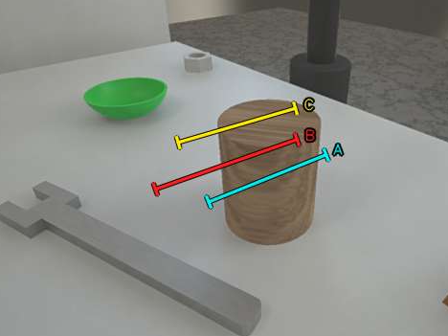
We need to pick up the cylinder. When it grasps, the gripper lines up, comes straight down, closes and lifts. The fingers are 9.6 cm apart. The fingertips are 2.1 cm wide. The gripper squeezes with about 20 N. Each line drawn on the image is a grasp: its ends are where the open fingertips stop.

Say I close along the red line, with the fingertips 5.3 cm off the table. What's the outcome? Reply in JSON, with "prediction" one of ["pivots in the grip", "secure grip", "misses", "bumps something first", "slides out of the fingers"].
{"prediction": "bumps something first"}
